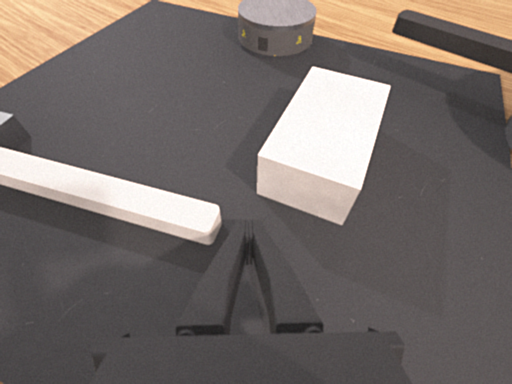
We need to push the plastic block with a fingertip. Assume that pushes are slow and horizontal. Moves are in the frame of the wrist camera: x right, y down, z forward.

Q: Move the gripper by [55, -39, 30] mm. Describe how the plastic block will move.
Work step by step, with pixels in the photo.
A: The push goes from [249, 232] to [329, 169].
In the photo, it goes mostly right.
The center of mass is at [325, 137]. Projected to the push's height, it's at [324, 144].
The push's line passes below the center of mass.
Pushing right, below the center of mass, turns it counterclockwise.
Answer: It slides, and turns counterclockwise by about 15° (seen from above).

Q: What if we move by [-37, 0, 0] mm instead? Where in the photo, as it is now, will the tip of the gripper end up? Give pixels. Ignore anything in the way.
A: [187, 232]

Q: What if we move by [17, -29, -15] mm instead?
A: [279, 183]

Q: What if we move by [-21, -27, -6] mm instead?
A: [212, 186]
